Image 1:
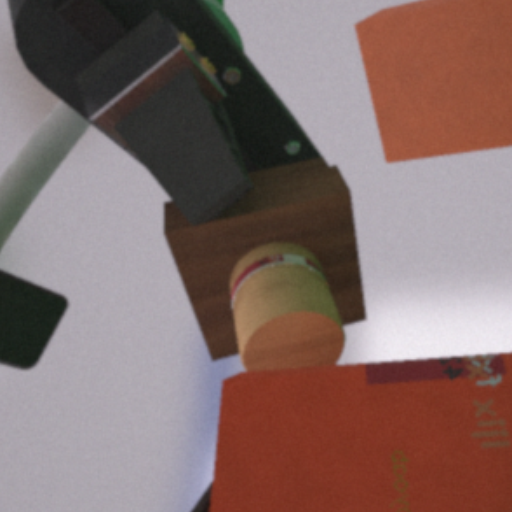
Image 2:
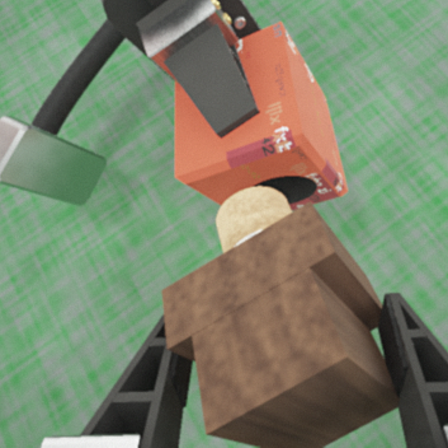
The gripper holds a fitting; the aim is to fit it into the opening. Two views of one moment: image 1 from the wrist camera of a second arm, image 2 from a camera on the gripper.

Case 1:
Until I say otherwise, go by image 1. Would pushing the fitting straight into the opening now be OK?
No. Swing the fitting's back end 12 degrees right and 18 degrees closer to the camera, pivoting on its tip. Move the fitting 21.4 mm right and 2.4 mm farther from the camera. Then slide it straight in.

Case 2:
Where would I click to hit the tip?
[295, 351]

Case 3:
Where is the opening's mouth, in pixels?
[400, 412]

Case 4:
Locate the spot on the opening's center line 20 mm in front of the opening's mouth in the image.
[391, 326]

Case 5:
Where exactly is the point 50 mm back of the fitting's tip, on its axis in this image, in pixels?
[264, 230]

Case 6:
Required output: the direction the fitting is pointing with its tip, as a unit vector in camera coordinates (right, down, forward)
[0.28, 0.57, -0.78]

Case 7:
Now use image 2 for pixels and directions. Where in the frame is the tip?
[252, 212]

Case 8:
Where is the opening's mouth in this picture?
[282, 191]

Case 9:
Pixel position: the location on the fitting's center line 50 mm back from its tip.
[308, 377]

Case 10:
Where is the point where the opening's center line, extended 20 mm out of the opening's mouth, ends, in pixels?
[290, 244]

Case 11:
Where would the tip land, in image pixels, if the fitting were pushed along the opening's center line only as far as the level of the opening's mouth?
[247, 173]

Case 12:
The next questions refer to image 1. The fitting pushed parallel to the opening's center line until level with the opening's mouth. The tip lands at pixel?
[294, 413]

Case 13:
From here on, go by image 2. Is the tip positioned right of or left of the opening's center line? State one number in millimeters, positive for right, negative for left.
-11.1

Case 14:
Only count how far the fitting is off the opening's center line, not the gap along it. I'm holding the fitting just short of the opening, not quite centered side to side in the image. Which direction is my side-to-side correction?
Rightward.
